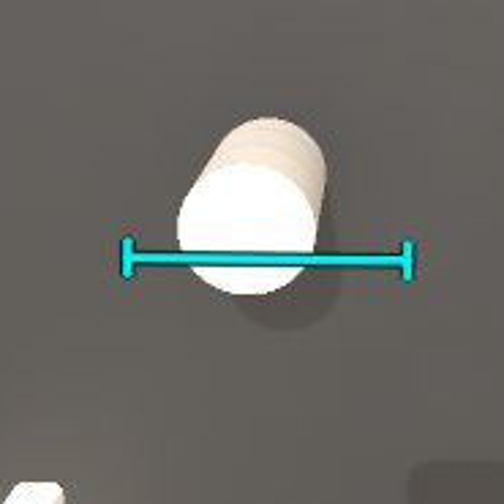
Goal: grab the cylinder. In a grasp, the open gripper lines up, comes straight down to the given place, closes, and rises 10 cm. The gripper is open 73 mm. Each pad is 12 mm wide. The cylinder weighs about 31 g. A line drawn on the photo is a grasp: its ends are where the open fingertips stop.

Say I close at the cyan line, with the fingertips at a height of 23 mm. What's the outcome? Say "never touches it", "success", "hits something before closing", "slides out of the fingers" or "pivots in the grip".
slides out of the fingers
